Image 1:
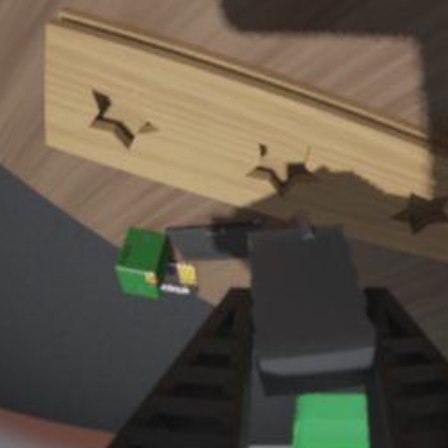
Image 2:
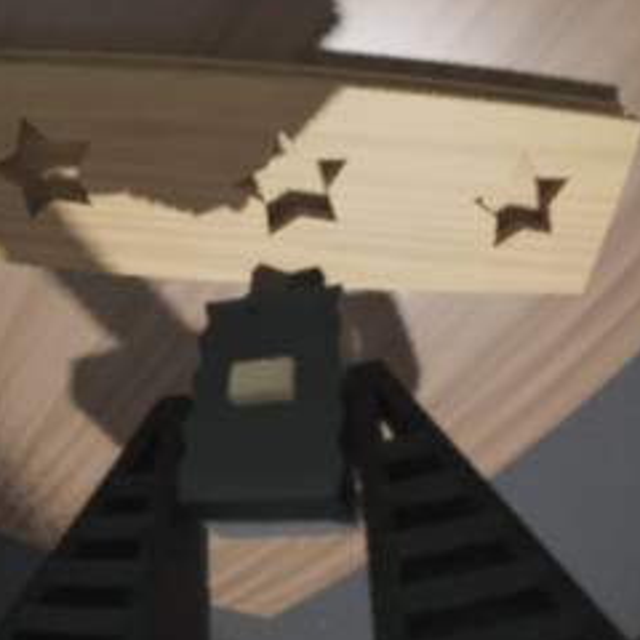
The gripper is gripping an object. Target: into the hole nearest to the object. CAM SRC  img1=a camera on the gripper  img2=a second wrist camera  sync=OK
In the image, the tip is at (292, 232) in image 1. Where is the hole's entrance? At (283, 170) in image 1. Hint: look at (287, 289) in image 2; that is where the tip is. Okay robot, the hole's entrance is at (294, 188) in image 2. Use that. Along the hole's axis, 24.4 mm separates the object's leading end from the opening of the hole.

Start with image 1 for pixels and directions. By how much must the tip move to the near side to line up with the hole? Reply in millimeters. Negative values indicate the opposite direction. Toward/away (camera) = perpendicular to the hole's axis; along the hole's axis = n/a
-4.0
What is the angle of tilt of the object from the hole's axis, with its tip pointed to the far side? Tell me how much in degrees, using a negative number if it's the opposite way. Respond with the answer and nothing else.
11
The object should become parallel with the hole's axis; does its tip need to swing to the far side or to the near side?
Near side
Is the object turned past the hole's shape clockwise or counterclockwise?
counterclockwise
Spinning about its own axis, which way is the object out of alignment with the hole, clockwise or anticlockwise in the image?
It's out anticlockwise.
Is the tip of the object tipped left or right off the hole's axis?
Left
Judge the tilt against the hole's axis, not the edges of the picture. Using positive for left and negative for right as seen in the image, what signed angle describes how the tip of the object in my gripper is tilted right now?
8°
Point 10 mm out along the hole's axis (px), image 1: (280, 196)
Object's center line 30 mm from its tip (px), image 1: (311, 340)
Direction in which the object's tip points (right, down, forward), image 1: [-0.10, -0.53, 0.84]
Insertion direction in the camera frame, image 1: [0.06, -0.67, 0.74]
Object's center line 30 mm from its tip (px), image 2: (275, 465)
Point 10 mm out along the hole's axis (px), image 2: (298, 215)
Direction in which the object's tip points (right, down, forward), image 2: [0.10, -0.65, 0.76]
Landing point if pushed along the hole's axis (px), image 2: (279, 210)
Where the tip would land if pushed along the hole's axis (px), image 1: (296, 160)
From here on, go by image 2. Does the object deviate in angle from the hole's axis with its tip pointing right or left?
Right
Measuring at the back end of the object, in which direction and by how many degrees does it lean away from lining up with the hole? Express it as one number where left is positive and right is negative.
+7°
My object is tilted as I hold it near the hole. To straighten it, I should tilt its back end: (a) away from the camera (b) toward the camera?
b
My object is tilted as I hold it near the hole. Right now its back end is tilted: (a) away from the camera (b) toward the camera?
a
